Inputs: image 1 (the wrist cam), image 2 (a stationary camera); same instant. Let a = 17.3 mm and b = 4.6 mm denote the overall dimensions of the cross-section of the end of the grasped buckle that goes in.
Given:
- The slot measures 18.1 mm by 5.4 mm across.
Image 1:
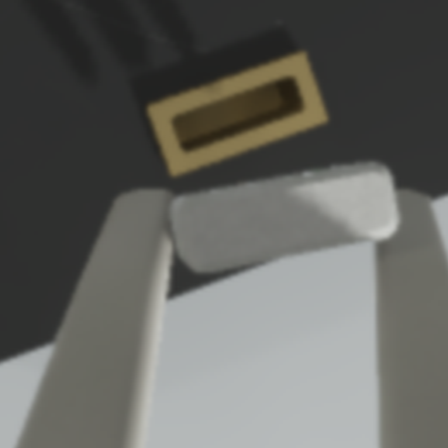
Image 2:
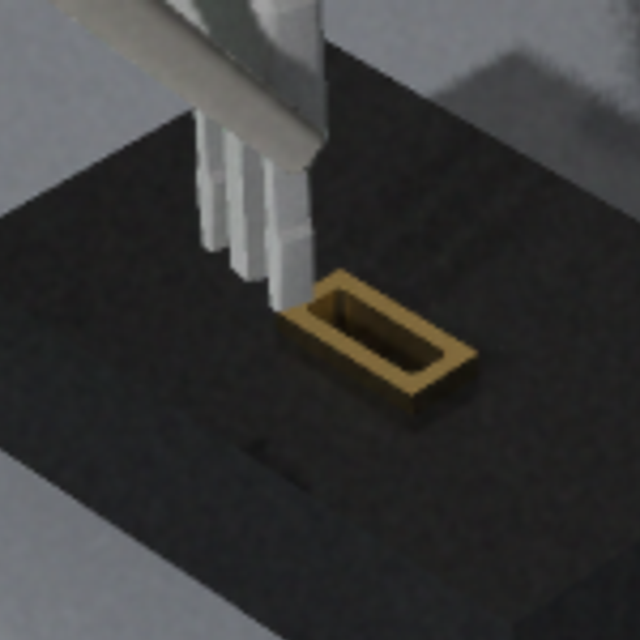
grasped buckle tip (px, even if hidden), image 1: (249, 211)
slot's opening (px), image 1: (238, 113)
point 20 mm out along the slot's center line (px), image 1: (260, 120)
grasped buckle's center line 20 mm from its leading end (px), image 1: (268, 214)
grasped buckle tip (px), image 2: (258, 272)
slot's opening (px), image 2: (375, 331)
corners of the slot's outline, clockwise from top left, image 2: (302, 308), (338, 286), (449, 354), (412, 377)
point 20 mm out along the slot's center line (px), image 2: (354, 182)
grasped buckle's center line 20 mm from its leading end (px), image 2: (249, 110)
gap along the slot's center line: 12 mm
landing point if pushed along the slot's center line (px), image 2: (273, 361)
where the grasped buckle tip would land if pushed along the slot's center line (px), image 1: (236, 201)

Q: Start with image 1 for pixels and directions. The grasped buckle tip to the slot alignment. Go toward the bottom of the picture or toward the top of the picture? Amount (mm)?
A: 12 mm up

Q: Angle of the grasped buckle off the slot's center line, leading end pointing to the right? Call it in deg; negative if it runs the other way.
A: 2

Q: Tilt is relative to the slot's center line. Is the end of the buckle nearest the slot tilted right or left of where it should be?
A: right

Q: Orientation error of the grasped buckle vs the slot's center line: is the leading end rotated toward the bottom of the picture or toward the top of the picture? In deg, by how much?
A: 6° down

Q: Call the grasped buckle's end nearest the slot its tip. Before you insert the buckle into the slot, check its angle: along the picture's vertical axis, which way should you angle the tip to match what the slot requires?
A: Up

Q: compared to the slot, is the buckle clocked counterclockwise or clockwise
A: clockwise

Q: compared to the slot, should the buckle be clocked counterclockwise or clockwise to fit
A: counterclockwise

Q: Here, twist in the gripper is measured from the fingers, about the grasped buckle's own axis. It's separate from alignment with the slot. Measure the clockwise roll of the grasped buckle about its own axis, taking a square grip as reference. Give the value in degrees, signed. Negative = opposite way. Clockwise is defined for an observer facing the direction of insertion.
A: -11

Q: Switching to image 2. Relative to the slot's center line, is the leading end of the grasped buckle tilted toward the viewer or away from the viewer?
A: toward

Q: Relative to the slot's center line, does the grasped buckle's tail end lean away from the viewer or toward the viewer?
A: away
